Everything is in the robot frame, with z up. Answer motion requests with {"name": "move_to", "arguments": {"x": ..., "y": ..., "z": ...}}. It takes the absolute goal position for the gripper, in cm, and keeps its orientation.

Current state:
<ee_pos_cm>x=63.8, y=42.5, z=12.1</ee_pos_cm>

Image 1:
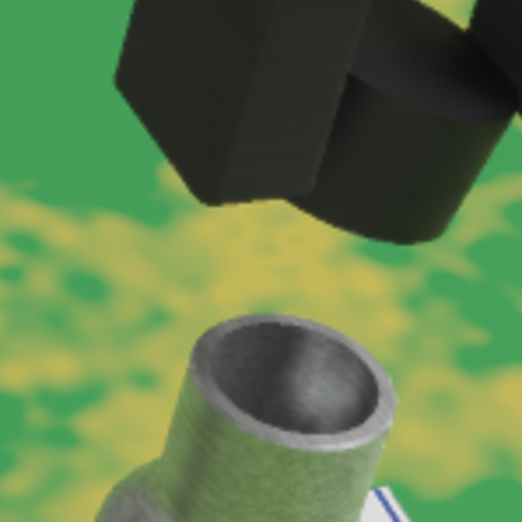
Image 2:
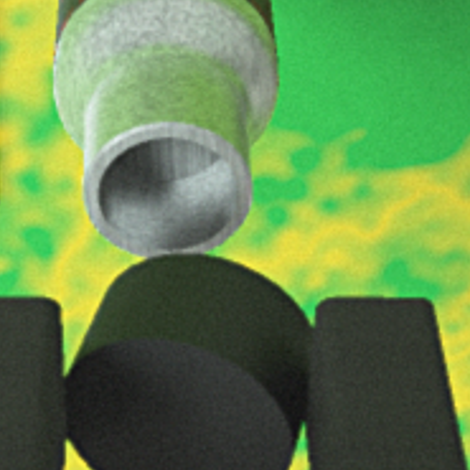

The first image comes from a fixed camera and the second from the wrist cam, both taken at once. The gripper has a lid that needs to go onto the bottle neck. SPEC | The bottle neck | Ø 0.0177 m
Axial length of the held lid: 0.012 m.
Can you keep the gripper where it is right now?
{"name": "move_to", "arguments": {"x": 63.8, "y": 42.5, "z": 12.1}}
